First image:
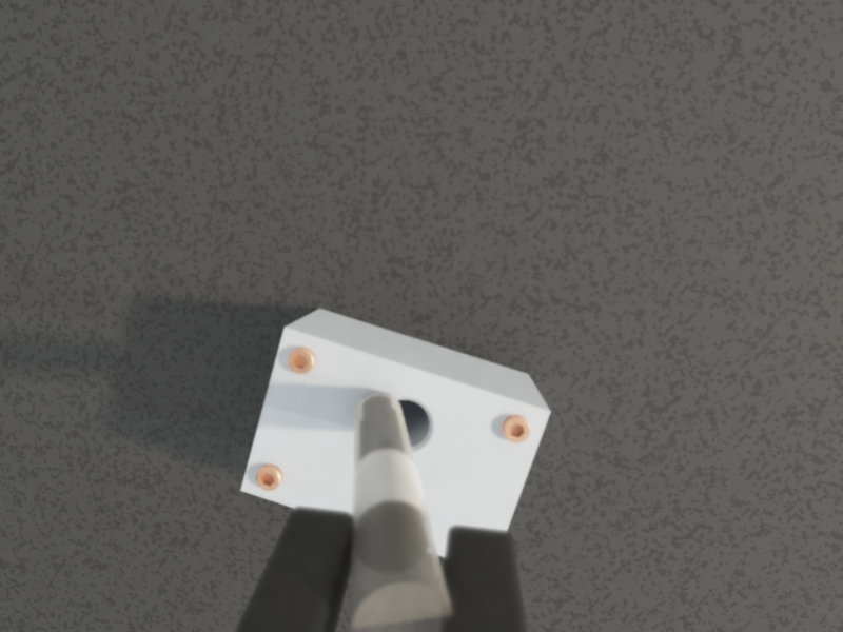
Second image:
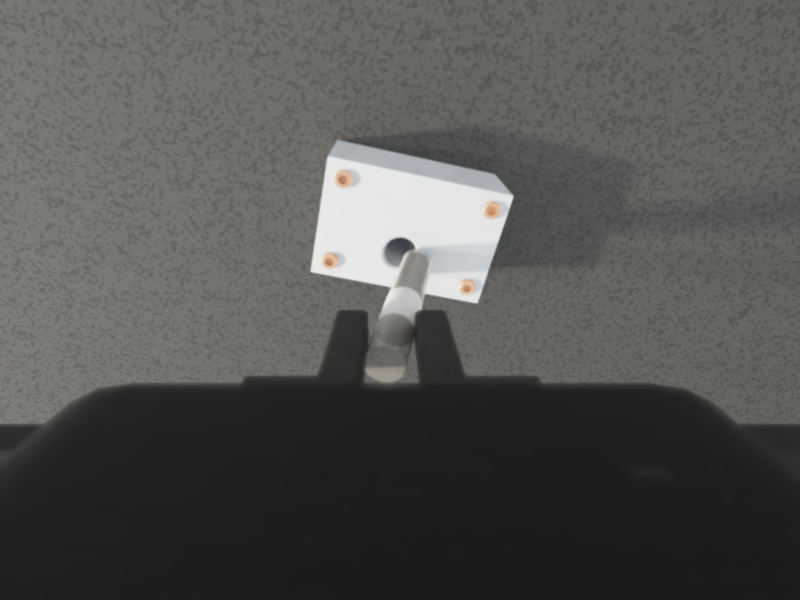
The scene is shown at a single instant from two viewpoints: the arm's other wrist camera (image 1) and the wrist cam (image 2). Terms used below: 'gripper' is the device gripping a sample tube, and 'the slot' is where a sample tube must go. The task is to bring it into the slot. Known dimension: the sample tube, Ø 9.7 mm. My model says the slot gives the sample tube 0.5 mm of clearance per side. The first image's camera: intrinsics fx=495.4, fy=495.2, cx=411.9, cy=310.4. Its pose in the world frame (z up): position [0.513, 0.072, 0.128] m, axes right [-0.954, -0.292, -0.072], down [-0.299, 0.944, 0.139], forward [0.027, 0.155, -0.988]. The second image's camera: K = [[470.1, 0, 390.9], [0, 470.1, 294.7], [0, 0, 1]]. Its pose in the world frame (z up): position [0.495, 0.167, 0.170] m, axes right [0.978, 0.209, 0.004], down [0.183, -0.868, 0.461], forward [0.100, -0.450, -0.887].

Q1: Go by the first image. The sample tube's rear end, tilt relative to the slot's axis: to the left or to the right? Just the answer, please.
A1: right

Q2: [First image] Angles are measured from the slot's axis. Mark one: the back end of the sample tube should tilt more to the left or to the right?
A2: left

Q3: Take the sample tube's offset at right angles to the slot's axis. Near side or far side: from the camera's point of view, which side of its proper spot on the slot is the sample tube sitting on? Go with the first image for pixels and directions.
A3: Near side

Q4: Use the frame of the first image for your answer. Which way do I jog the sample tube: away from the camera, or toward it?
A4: away

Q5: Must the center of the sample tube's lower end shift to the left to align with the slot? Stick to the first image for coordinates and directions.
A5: no

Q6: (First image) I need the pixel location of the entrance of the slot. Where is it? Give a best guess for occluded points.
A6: (404, 425)

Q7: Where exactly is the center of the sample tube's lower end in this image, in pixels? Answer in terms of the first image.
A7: (378, 412)

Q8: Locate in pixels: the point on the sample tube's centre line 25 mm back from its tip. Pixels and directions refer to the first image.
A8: (384, 468)

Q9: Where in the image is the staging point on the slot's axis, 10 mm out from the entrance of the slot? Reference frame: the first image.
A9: (399, 444)

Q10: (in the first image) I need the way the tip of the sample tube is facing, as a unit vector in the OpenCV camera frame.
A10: [-0.11, -0.15, 0.98]

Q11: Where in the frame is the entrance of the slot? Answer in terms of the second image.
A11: (400, 253)

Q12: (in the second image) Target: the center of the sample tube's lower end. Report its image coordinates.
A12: (417, 261)

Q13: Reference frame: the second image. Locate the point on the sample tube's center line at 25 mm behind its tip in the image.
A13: (406, 297)

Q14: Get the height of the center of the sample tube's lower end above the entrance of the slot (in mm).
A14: 0.9 mm

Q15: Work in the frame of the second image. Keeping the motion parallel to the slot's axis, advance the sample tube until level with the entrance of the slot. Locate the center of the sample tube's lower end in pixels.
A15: (417, 260)

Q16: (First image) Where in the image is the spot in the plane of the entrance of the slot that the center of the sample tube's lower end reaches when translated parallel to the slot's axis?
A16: (378, 410)

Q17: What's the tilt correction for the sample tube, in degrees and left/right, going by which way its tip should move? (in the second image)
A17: 10° left

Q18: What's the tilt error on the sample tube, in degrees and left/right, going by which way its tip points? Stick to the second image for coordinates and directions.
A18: 10° right
